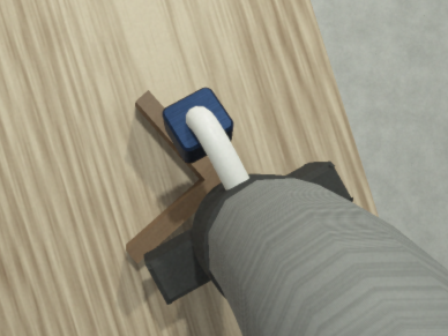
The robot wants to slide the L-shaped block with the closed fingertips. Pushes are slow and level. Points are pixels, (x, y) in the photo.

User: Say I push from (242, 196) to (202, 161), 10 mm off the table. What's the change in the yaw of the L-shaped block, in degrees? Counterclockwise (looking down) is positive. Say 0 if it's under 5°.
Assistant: 24
